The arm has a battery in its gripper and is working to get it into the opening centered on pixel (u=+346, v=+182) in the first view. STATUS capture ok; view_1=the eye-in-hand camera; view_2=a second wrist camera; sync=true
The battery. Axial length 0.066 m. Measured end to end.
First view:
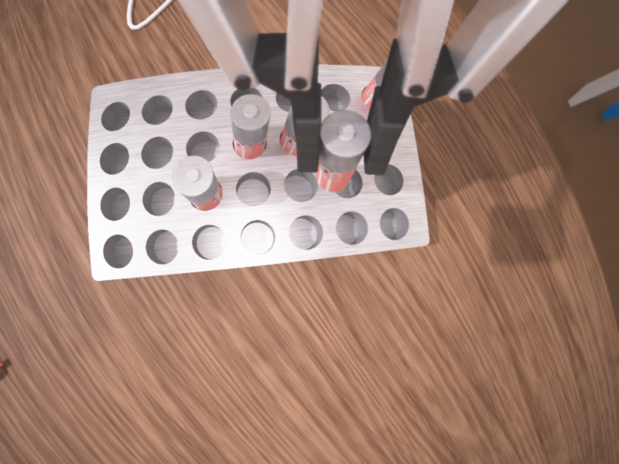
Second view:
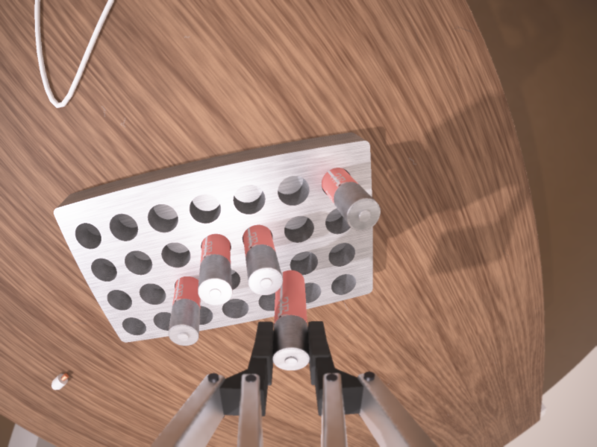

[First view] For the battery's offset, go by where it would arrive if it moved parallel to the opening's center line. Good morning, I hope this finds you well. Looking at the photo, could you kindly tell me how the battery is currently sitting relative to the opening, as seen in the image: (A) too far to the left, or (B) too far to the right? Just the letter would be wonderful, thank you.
A

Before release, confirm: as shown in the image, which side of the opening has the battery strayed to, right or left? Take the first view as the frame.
Left

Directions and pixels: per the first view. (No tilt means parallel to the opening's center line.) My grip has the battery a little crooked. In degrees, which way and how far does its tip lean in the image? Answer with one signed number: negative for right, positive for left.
-10°

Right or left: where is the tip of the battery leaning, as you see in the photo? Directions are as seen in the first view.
right
